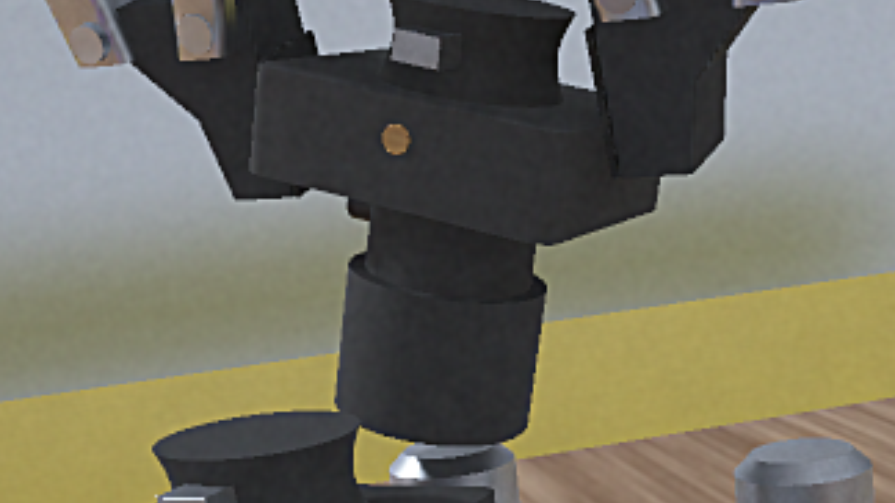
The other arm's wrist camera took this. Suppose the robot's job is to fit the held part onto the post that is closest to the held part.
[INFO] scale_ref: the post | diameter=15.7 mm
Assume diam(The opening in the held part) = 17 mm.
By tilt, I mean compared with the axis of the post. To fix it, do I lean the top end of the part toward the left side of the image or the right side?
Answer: Left side
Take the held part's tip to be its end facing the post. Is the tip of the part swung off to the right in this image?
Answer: No.
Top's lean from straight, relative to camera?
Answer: 7° toward the camera.
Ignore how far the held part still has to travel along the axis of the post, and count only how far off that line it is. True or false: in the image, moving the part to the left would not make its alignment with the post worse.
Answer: False
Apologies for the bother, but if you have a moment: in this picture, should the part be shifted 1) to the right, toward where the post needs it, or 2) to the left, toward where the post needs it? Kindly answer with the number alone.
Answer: 1
